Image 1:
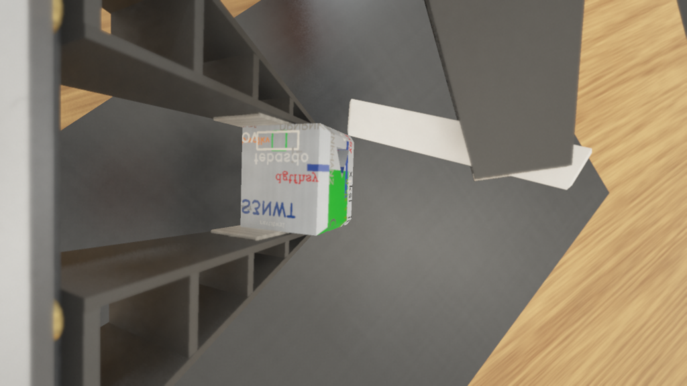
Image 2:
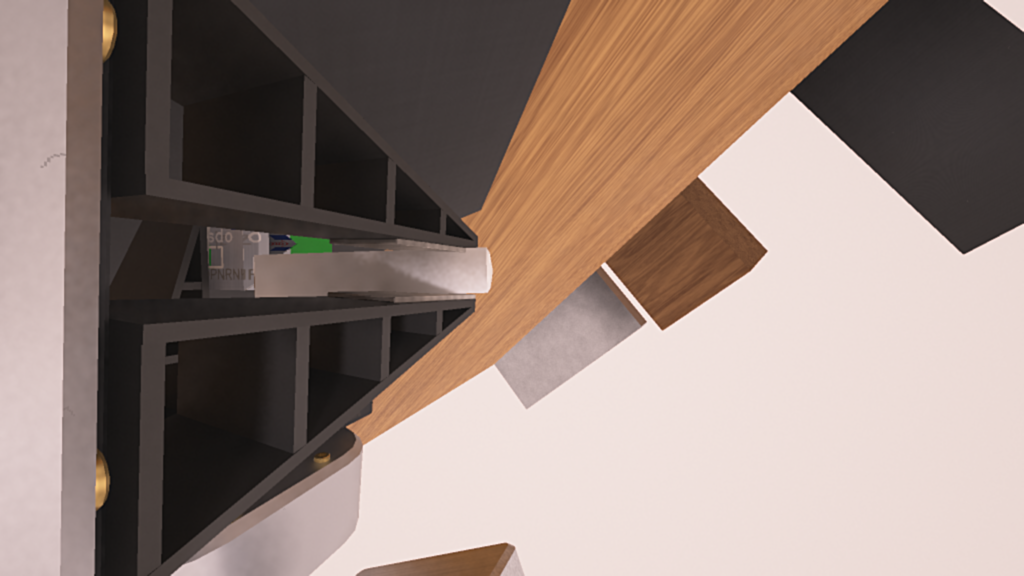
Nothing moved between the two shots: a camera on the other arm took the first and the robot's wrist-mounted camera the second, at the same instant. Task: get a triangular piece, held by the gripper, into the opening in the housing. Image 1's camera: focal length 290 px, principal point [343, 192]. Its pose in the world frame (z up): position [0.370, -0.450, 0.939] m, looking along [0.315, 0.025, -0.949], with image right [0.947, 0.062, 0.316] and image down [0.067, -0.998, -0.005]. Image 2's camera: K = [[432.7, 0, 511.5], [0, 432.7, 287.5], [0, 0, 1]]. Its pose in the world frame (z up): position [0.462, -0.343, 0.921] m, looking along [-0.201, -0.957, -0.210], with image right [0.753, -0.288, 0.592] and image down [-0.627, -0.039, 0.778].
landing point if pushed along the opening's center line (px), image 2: [240, 277]
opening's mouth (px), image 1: [342, 158]
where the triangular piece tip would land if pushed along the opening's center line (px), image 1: [332, 115]
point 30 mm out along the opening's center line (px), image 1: [440, 159]
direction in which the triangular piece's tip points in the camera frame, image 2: [-1.00, 0.03, 0.05]
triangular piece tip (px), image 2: [260, 277]
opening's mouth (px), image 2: [279, 242]
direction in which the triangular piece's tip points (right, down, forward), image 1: [-0.91, -0.29, 0.31]
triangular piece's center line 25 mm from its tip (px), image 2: [362, 274]
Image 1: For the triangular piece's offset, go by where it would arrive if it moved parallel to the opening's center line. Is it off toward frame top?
Yes
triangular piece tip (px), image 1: [352, 114]
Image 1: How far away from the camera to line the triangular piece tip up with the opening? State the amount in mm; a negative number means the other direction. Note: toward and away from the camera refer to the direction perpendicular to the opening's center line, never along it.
7.4
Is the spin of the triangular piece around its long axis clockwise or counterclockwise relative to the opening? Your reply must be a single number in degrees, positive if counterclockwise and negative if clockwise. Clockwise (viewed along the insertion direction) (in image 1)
-1
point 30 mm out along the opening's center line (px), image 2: [375, 240]
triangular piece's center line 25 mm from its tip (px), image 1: [440, 134]
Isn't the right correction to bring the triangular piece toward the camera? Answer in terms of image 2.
No
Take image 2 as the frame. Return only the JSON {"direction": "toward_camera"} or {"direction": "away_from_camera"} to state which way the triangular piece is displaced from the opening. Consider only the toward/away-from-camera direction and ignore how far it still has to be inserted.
{"direction": "toward_camera"}
